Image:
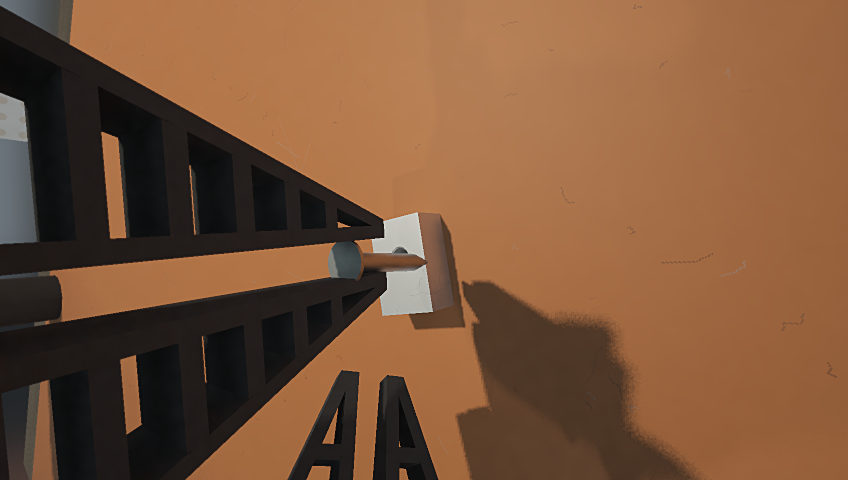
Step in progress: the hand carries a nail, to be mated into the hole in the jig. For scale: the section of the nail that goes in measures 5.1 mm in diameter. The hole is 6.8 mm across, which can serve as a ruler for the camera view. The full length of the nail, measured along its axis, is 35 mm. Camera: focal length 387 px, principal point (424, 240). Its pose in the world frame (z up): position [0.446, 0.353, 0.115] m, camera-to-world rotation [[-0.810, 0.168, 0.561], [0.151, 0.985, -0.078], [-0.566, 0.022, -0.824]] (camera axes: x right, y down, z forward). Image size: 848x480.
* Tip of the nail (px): (427, 262)
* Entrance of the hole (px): (399, 258)
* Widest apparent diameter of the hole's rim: 20 px
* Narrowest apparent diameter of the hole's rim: 16 px
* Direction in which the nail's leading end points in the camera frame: [0.57, 0.04, 0.82]
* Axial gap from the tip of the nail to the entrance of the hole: 1.1 mm
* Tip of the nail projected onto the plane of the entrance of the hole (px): (429, 262)
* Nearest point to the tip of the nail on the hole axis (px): (397, 258)
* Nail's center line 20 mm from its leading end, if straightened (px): (385, 267)
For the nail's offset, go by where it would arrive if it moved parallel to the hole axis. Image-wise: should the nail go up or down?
Up
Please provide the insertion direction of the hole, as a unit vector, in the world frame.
[0.00, 0.00, -1.00]
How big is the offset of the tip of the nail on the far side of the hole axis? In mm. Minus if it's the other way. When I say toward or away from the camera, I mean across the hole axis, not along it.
-11.5
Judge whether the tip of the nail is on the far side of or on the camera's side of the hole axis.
Camera's side
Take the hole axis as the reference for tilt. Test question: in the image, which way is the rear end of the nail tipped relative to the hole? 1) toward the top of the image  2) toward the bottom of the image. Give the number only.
1
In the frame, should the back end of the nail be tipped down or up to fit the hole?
down
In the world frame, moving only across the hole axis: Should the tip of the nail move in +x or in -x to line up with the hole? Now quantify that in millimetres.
11.3 mm +x
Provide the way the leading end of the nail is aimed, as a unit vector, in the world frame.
[0.01, 0.07, -1.00]
